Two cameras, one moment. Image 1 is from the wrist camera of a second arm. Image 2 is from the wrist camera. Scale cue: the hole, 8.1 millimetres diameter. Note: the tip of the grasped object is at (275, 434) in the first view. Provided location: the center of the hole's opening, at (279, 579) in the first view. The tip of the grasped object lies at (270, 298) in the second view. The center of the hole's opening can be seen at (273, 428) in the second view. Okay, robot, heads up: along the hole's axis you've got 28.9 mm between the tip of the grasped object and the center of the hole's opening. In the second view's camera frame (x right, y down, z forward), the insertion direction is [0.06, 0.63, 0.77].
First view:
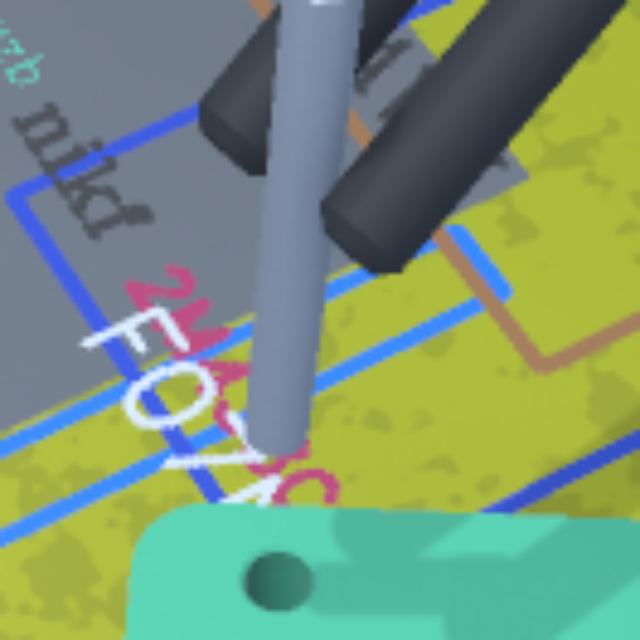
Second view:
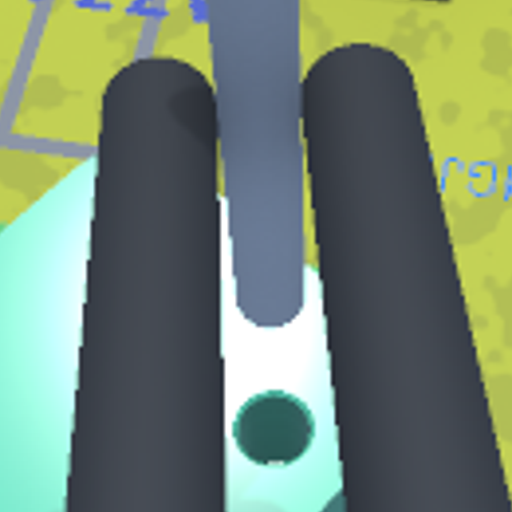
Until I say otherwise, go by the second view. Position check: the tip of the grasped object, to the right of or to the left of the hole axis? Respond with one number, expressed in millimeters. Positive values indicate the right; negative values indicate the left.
0.6
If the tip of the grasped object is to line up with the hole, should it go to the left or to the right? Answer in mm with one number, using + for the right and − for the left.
-0.6
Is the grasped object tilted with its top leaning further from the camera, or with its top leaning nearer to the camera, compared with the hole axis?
nearer
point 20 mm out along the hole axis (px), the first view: (280, 484)
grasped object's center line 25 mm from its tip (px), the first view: (293, 273)
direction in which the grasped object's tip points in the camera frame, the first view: [-0.04, 0.49, 0.87]
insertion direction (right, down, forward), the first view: [0.02, 0.44, 0.90]
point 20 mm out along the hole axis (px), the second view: (267, 343)
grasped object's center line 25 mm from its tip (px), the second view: (263, 180)
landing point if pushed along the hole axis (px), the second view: (279, 425)
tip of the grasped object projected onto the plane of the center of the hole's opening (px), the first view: (273, 577)
